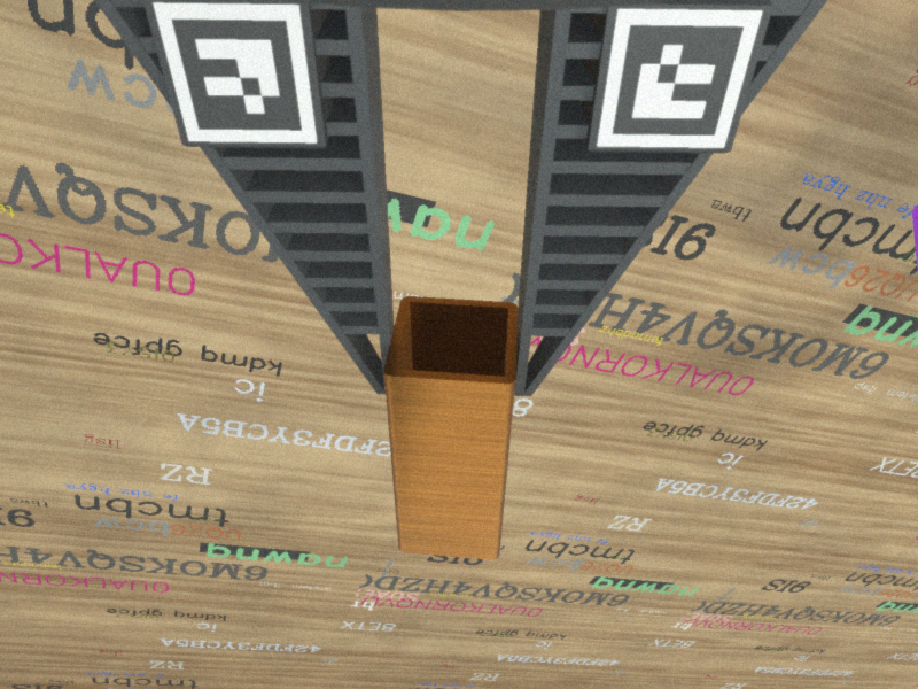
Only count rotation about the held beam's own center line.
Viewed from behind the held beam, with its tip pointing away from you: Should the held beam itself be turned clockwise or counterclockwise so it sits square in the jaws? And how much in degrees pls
counterclockwise, 5 degrees
